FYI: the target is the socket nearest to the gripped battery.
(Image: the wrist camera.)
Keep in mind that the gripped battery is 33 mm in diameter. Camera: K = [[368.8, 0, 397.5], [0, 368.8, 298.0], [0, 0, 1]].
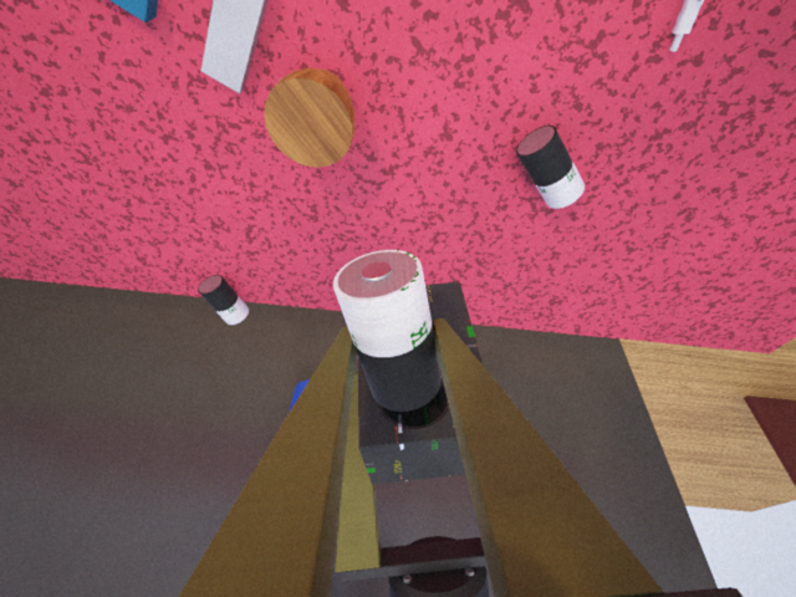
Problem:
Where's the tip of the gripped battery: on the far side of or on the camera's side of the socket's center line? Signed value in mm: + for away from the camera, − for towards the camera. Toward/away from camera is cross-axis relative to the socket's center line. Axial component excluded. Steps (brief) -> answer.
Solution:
Tip at (405, 381), socket at (413, 391)
Gap along the axis ≈ 9.9 mm
Pushed straight in, it lands at (406, 391)
Its miss has a component of 0.2 px towards the camera
Scale that way ≈ 1.9 px/mm
Offset = 0.2 / 1.9 = 0.1 mm
Answer: -0.1
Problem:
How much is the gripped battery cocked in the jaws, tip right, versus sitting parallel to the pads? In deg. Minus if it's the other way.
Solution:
+7
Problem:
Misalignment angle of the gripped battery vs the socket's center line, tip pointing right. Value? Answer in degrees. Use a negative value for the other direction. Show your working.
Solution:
Tip at (405, 381)
50 mm back along its center line: (383, 296)
If it were straight, that would be at (401, 313)
The difference has a component of 18.0 px left
At about 2.69 px/mm, that's 18.0 / 2.69 = 6.7 mm
Its tail end leans asin(6.7 / 50) = 8° that way, so its tip points right
Answer: +8
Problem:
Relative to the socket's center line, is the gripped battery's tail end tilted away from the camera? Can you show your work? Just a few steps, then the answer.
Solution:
If it were straight, the gripped battery would be seen about 29° from end-on
It's seen about 41° from end-on
Its tail end leans 41 - 29 = 12° away from the camera, so its tip points towards the camera
Answer: yes
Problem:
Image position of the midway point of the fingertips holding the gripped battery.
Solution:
(394, 331)
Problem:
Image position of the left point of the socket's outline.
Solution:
(379, 392)
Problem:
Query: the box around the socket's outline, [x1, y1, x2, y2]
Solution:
[379, 361, 448, 424]
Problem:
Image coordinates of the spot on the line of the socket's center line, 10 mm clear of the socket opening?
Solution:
(413, 380)
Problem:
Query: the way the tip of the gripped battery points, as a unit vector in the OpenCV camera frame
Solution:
[0.19, 0.78, 0.59]
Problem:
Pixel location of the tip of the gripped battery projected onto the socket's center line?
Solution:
(413, 381)
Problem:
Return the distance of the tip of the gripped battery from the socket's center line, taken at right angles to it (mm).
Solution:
3.4 mm
